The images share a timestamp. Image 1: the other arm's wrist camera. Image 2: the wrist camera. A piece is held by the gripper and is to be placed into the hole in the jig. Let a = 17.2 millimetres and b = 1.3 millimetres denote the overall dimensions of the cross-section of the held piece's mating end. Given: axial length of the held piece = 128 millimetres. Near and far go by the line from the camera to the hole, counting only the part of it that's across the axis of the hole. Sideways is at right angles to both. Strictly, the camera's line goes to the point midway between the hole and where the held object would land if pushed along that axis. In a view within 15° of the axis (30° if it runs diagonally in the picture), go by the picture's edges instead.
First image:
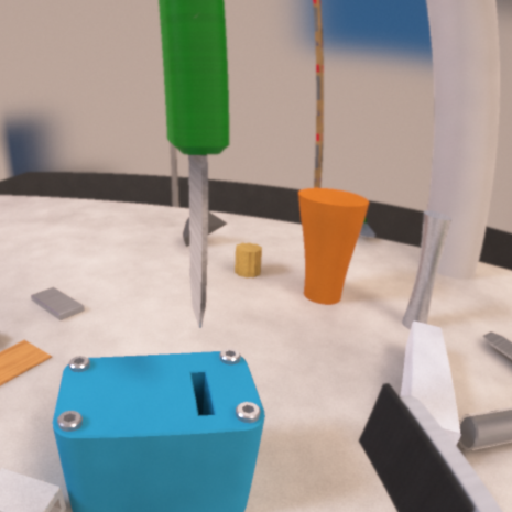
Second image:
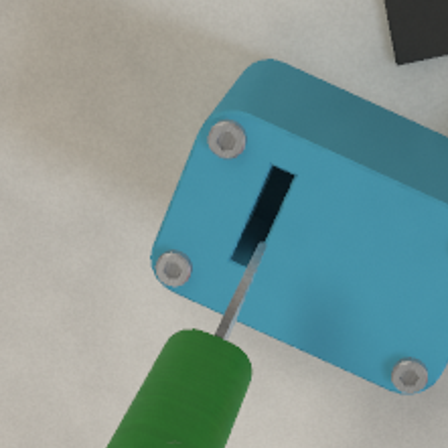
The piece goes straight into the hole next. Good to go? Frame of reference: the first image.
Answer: Not yet. Move the piece 2.3 mm to the right and 1.4 mm away from the viewer. Then push it straight in.
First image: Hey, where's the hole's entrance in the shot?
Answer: (202, 391)
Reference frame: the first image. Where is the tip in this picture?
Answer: (196, 316)
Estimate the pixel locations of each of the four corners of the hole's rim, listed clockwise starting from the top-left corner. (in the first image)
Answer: (190, 371), (205, 370), (214, 413), (198, 414)
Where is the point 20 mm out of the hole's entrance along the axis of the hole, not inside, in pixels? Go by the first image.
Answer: (204, 333)
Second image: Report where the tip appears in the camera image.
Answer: (252, 272)
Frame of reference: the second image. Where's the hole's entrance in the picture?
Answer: (261, 219)
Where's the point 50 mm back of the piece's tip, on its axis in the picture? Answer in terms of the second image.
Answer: (185, 413)
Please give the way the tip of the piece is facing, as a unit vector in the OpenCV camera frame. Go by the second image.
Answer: [0.20, -0.44, 0.88]
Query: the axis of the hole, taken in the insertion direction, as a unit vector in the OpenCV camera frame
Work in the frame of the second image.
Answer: [0.20, -0.45, 0.87]
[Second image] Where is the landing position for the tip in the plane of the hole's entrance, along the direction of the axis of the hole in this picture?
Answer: (276, 219)
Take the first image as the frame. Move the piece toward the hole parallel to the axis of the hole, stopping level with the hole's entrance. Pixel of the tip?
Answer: (194, 394)
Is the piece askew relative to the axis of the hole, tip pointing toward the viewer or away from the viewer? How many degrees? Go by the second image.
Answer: away, 0.6 deg
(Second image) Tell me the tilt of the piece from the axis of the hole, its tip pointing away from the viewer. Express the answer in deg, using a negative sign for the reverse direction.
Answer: 0.6
